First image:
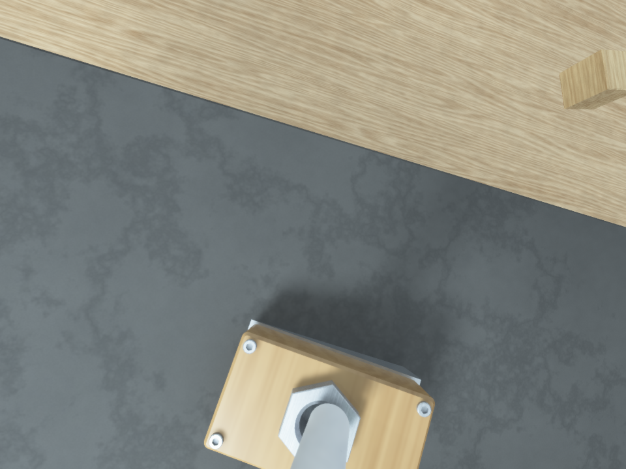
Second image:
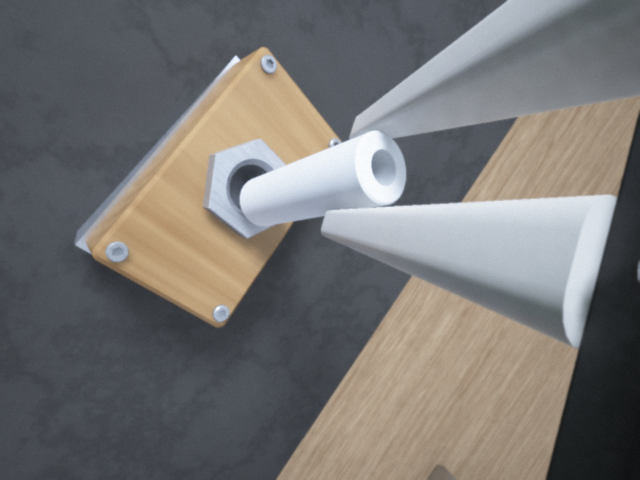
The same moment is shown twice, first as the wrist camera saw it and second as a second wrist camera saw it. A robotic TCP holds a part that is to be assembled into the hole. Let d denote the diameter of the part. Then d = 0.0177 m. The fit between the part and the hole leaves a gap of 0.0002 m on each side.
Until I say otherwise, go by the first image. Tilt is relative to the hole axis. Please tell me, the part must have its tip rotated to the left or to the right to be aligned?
To the left.

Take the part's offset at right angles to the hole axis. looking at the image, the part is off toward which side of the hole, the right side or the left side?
the right side

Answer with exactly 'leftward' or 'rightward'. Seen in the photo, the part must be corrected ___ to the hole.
leftward

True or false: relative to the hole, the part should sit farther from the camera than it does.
True

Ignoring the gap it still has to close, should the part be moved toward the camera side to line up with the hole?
No

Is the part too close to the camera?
Yes.
